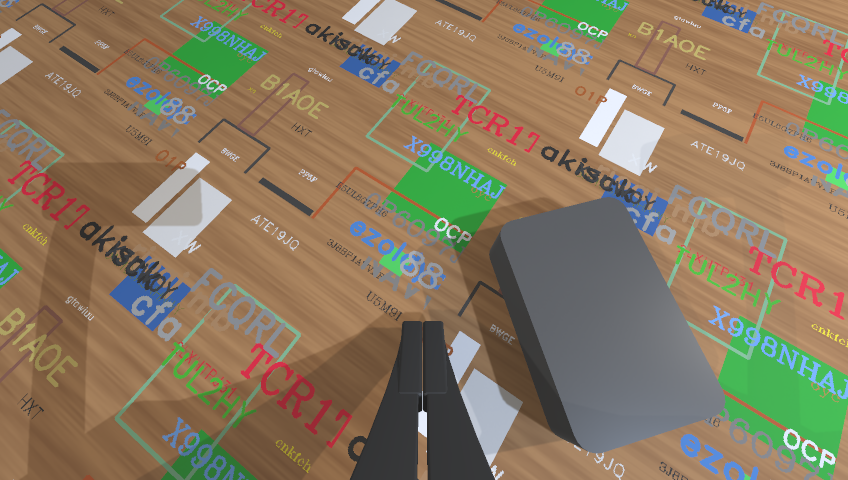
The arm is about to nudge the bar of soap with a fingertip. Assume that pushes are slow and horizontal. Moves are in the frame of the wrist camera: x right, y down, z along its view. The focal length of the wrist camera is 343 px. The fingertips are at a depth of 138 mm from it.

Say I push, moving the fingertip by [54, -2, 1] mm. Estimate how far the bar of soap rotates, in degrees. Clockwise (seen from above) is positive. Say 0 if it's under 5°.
0
